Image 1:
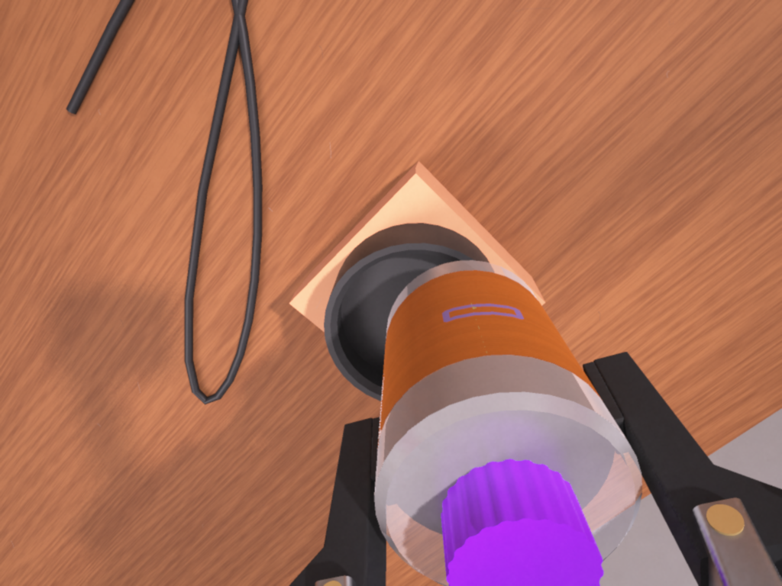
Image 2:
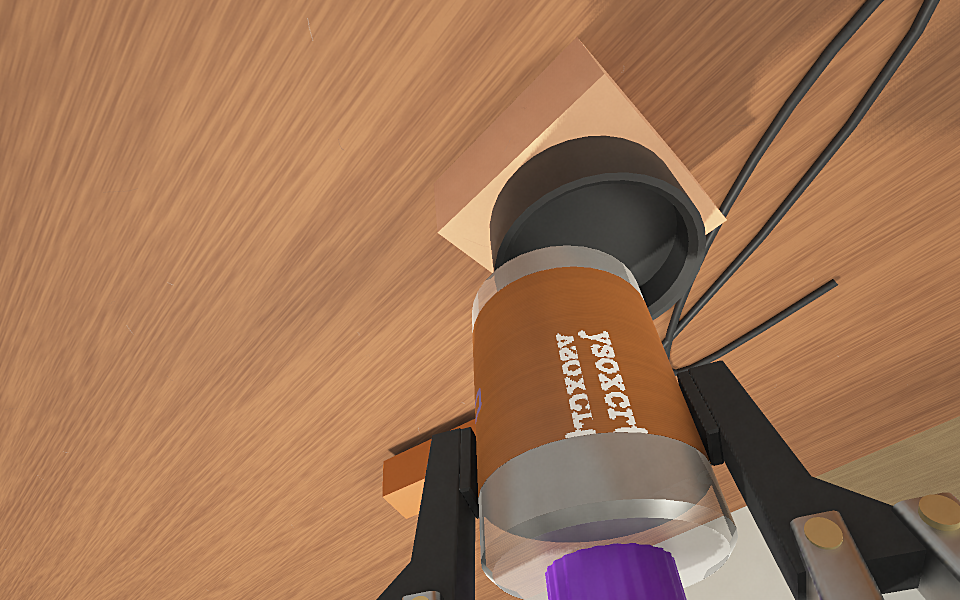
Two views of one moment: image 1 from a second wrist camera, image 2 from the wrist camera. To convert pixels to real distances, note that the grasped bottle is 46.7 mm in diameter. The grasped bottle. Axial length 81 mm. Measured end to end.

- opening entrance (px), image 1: x=416, y=331
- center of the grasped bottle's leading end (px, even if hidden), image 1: x=463, y=331
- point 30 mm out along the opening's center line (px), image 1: x=417, y=384
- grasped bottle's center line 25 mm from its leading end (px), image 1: x=474, y=375
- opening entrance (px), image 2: x=598, y=268
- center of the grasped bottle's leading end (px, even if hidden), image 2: x=554, y=307
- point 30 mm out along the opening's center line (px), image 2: x=626, y=343
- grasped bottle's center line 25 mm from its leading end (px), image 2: x=568, y=378
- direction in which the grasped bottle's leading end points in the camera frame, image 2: [-0.04, -0.68, 0.73]
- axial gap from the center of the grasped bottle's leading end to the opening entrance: 9.9 mm
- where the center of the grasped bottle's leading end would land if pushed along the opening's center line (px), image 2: x=548, y=285
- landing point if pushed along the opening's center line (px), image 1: x=460, y=316
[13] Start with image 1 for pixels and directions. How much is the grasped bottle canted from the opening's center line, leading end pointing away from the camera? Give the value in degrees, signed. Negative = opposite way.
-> 1
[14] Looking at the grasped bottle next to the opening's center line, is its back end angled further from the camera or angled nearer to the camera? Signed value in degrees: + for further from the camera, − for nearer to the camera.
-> -1
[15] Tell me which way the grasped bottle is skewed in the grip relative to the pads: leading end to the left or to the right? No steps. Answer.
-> left
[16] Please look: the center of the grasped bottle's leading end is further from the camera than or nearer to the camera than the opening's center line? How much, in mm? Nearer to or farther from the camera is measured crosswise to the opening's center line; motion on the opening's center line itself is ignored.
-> 3.9 mm nearer
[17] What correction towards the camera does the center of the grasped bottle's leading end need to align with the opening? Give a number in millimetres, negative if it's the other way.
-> -3.9
